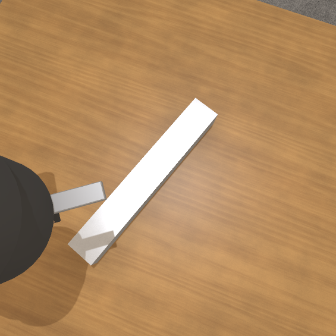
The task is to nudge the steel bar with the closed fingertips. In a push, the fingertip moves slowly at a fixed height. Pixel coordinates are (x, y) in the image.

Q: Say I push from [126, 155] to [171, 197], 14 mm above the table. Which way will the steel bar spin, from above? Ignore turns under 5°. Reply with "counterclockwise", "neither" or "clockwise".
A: clockwise
